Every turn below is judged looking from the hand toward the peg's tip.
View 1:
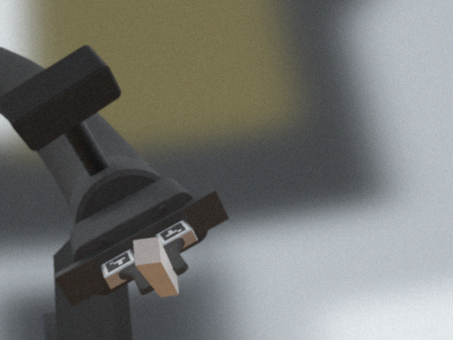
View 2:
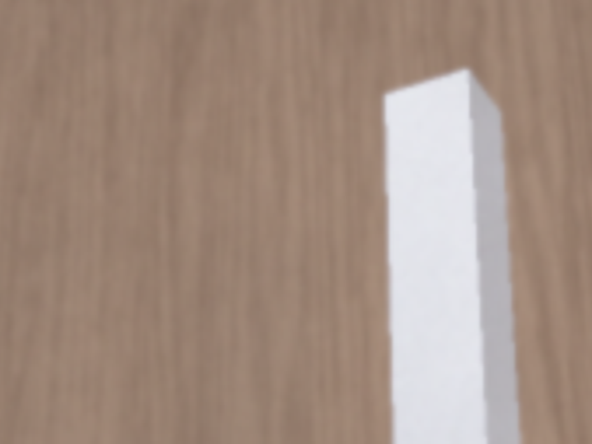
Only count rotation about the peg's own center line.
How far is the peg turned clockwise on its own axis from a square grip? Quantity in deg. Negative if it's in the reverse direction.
-22

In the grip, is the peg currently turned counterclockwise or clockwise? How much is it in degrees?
counterclockwise, 22 deg
